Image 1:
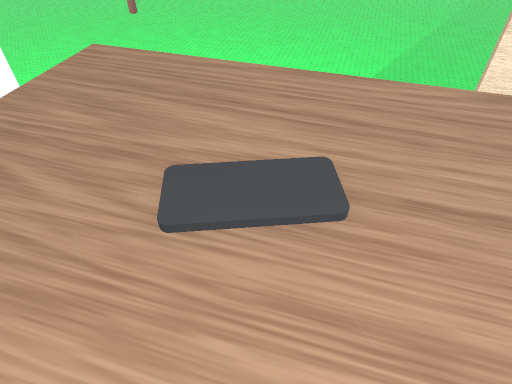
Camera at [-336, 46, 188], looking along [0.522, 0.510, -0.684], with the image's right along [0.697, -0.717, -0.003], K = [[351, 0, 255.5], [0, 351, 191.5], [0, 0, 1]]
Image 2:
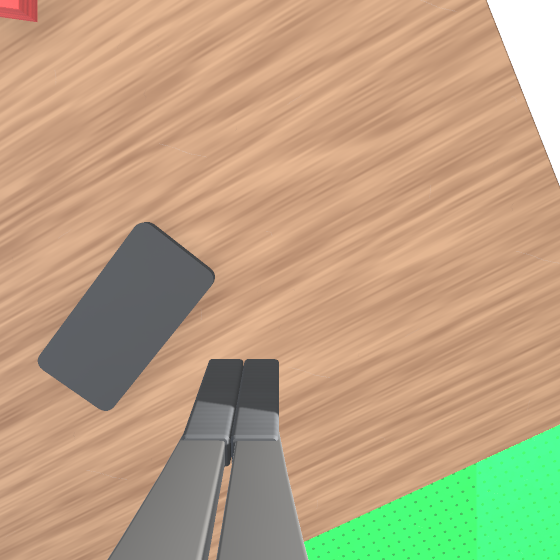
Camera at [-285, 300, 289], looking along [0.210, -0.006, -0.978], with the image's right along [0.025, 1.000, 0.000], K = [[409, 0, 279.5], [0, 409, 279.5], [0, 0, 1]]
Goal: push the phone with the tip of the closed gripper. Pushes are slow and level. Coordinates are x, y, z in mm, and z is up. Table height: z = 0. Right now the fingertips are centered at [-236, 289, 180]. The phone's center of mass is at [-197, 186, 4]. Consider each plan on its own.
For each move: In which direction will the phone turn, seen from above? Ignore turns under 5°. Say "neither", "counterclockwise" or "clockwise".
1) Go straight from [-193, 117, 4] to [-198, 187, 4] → counterclockwise
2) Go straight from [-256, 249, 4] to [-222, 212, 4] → neither
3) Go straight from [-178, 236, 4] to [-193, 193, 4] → neither
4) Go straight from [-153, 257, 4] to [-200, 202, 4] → counterclockwise
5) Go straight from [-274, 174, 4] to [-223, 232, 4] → clockwise
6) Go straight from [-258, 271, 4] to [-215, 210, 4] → neither
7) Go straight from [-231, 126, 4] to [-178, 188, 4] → counterclockwise
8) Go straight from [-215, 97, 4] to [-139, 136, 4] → counterclockwise
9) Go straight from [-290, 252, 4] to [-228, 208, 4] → neither
